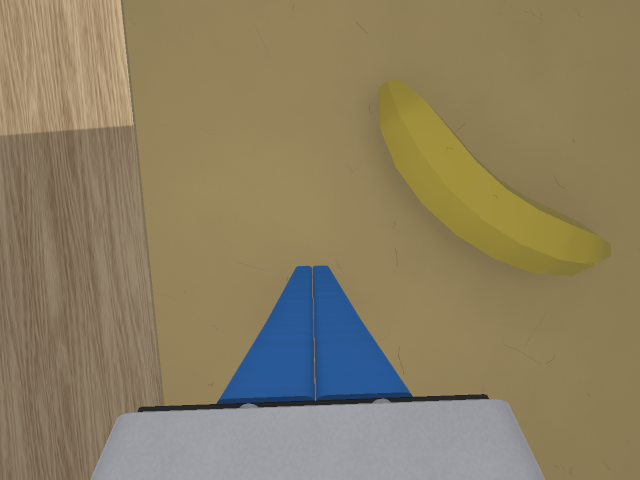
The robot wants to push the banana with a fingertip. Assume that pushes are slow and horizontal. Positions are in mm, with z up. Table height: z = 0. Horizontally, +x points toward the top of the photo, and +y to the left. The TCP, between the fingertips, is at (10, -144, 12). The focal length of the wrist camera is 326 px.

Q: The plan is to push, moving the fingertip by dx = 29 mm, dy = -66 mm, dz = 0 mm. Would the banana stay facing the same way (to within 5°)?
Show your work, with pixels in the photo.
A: The push goes from (312, 272) to (467, 205).
In the photo, it goes mostly right.
The center of mass is at (483, 197).
The push's line passes through the center of mass.
Pushing right, through the center of mass, slides it with almost no turn.
Answer: Yes.
